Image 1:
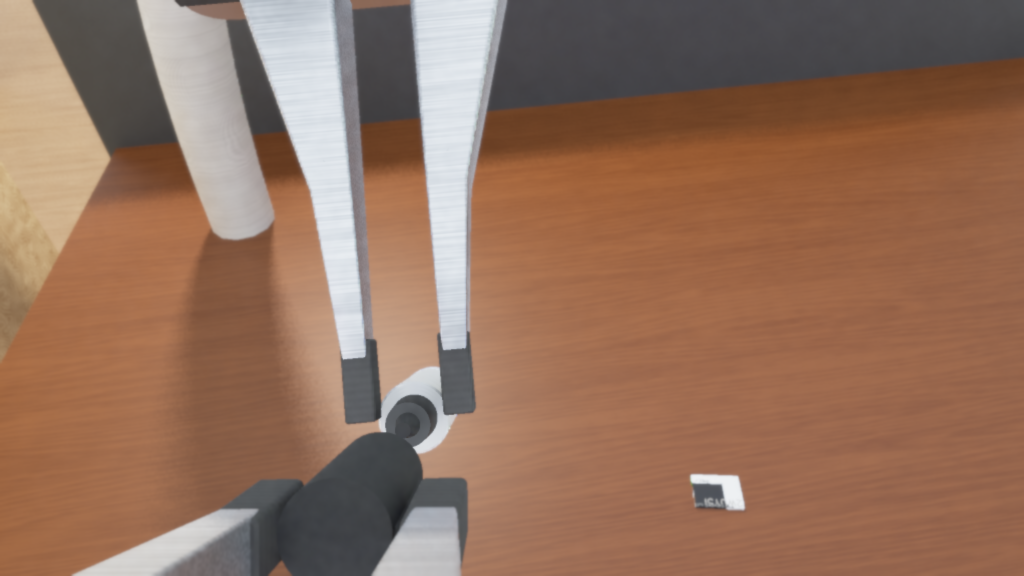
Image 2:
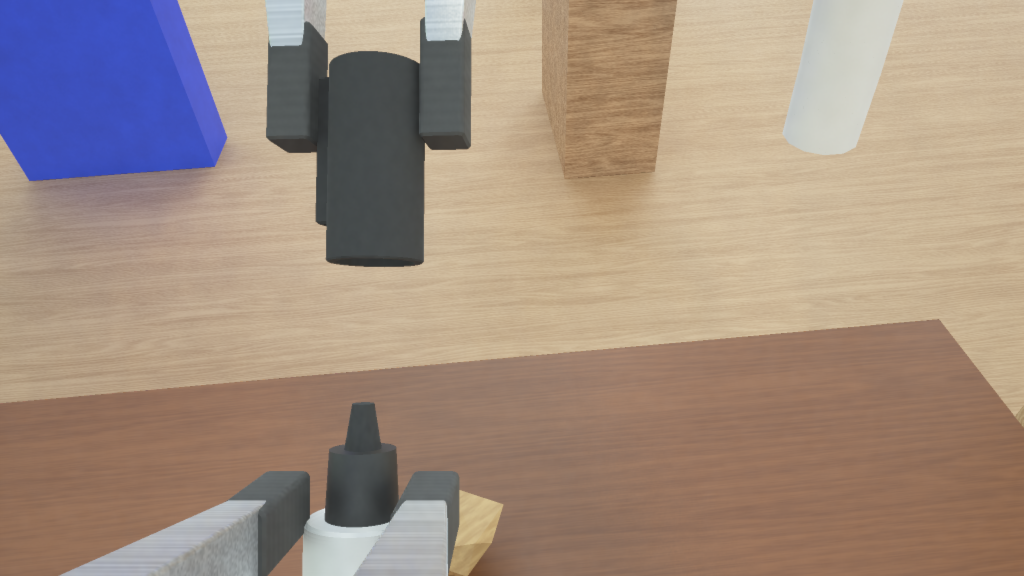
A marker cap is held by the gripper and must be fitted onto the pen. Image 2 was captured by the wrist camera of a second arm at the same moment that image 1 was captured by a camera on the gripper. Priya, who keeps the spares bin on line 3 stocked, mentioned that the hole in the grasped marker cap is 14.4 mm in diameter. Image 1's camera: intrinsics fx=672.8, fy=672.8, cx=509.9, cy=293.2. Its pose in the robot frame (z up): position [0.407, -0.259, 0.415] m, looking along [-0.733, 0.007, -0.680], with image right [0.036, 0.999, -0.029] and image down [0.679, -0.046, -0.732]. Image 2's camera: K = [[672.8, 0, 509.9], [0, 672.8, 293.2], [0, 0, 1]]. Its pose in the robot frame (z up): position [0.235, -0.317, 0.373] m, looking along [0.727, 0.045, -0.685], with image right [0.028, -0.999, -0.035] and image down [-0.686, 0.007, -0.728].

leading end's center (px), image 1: [380, 474]
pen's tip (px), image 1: [402, 430]
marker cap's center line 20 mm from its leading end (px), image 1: [358, 503]
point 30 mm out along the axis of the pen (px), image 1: [379, 456]
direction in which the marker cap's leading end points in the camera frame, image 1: [0.00, 0.01, 1.00]
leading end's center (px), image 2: [375, 262]
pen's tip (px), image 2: [363, 403]
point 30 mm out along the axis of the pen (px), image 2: [364, 235]
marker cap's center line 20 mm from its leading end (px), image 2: [376, 156]
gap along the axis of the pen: 26 mm
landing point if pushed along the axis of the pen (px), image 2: [374, 400]
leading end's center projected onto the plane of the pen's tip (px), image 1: [400, 449]
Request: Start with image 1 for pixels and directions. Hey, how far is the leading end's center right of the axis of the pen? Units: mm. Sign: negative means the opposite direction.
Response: -1
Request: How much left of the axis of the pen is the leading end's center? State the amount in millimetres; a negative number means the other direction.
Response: 1
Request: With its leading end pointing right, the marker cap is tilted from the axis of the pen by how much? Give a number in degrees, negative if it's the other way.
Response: 0.0
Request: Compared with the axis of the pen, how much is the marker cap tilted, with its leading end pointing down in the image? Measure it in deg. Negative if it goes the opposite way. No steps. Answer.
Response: -1.0
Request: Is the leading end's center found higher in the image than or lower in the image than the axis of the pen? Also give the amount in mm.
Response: 5 mm lower
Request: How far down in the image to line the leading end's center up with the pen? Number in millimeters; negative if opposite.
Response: -5
